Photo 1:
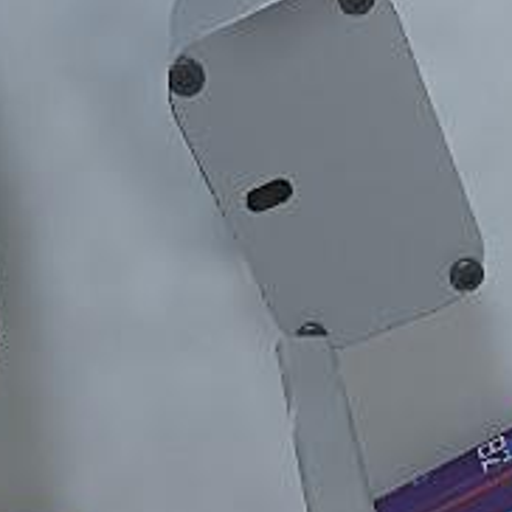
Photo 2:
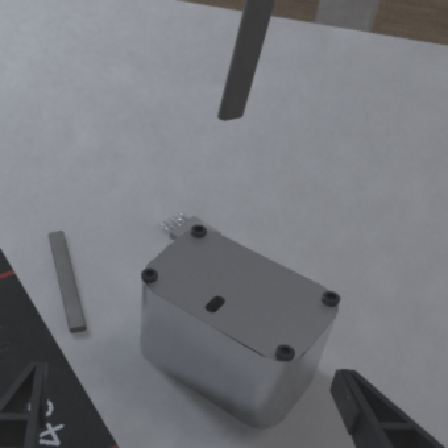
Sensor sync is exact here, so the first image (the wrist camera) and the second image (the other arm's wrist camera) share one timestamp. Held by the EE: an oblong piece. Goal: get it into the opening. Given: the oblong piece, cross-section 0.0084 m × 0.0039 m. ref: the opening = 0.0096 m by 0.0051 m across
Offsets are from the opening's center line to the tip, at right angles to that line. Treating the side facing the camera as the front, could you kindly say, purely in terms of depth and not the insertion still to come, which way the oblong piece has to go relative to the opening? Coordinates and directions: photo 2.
Toward the front

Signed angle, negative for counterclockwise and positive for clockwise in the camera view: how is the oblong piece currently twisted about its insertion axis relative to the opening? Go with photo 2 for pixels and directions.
27°

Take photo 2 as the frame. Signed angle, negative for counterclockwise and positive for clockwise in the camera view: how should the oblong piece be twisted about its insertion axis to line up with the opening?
-27°

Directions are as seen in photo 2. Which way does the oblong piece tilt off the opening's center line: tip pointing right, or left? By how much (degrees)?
left, 6°

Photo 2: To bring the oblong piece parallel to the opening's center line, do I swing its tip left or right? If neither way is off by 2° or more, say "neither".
right
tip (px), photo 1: [304, 347]
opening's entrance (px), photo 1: [269, 195]
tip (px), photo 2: [230, 115]
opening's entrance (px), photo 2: [215, 304]
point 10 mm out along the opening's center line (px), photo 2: [217, 286]
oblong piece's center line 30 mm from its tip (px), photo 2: [255, 20]
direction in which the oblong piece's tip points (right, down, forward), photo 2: [-0.05, 0.60, 0.80]
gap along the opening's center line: 77 mm
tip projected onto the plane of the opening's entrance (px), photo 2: [206, 288]
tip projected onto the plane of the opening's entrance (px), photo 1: [275, 153]
